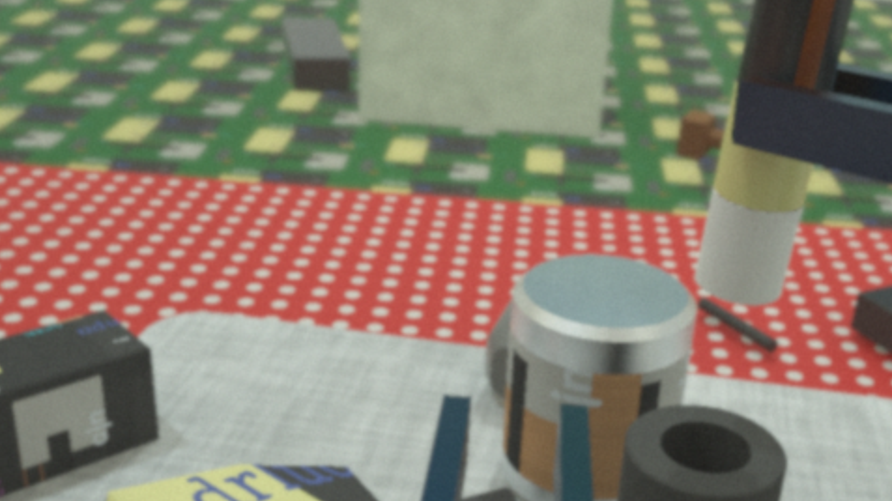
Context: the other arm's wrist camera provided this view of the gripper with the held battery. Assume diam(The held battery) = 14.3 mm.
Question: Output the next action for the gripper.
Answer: Tilt the held battery's top 3.2° left, pivoting on its tip. Move the held battery 0.9 mm left and 7.7 mm to the near side. Then slide it straight in.

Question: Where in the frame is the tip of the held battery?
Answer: [737, 285]

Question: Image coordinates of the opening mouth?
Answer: [705, 446]

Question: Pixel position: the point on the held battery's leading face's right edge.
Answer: [780, 294]

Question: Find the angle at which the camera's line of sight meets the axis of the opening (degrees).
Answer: 57.2

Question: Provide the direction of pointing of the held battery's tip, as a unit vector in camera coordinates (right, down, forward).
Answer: [-0.12, 0.88, 0.46]

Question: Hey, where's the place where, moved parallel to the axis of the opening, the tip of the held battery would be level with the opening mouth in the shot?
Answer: [714, 423]

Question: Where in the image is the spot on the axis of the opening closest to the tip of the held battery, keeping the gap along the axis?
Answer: [728, 304]

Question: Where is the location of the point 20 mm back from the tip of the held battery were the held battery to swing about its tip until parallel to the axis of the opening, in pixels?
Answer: [756, 171]
